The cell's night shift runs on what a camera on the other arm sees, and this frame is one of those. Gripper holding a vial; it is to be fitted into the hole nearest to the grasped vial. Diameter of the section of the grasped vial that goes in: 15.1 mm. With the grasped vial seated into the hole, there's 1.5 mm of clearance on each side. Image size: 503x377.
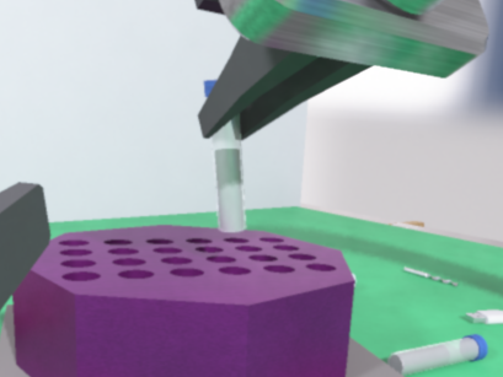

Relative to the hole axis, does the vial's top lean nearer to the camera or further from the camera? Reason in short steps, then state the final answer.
If it were straight, the vial would be seen about 80° from end-on
It's seen about 73° from end-on
Its top leans 80 - 73 = 7° nearer to the camera, so its tip points further from the camera
So: Nearer
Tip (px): [232, 229]
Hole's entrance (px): [234, 270]
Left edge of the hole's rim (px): [218, 269]
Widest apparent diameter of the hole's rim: 33 px
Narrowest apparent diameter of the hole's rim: 8 px
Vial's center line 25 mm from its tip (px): [229, 183]
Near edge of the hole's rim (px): [234, 274]
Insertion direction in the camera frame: [-0.07, 0.97, 0.24]
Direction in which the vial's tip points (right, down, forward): [0.03, 0.93, 0.36]
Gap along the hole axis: 22.2 mm
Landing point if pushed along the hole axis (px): [230, 269]
